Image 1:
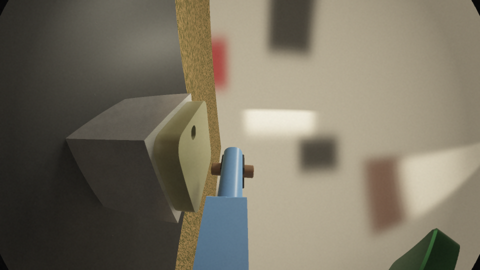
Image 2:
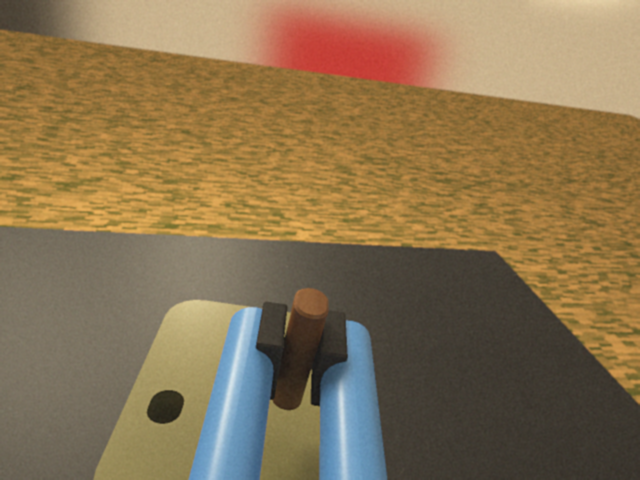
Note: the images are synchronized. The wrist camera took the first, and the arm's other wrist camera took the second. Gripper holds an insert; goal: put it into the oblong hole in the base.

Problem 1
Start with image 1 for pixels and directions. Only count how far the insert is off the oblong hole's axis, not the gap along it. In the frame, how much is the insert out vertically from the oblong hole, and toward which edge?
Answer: 27 mm, toward the bottom edge

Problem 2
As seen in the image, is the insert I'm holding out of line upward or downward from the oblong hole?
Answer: downward

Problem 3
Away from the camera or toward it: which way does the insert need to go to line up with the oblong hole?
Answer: toward

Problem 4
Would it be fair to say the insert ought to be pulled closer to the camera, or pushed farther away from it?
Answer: pulled

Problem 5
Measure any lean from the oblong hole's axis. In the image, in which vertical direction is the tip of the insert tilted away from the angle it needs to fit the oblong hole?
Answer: Up

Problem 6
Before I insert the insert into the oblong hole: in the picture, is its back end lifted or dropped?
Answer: Dropped

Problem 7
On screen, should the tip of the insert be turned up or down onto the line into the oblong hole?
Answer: down
